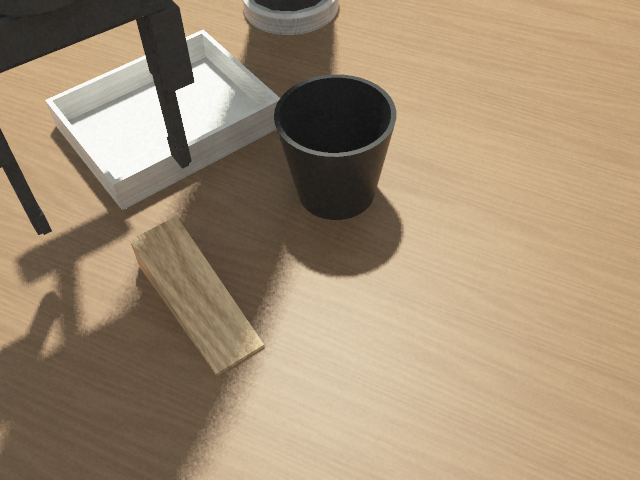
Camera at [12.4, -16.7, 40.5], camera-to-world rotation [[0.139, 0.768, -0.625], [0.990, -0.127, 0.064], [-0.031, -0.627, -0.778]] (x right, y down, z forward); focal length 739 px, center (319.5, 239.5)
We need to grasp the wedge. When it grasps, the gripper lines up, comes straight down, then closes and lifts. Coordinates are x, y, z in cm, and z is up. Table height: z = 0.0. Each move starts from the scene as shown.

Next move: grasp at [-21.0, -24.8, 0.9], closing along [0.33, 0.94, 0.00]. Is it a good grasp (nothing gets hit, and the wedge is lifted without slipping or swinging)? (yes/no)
no

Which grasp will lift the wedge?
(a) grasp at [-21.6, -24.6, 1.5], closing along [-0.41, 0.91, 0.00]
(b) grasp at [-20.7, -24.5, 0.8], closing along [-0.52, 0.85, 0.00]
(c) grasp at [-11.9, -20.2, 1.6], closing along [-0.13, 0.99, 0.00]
(b)

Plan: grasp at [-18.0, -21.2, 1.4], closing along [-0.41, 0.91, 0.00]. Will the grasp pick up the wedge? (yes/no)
yes

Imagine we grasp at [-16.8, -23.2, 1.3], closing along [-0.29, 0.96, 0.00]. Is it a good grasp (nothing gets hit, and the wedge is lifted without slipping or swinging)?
Yes

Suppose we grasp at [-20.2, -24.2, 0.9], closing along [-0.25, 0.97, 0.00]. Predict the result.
It's held firmly, and lifts cleanly.

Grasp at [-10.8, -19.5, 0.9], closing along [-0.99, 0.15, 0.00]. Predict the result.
A finger catches its edge, and pushes it aside.

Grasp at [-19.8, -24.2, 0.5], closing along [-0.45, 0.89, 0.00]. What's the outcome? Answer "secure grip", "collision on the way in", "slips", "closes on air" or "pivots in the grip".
secure grip

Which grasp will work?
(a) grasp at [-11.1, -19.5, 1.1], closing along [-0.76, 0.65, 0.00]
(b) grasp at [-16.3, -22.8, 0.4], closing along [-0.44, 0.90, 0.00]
(b)
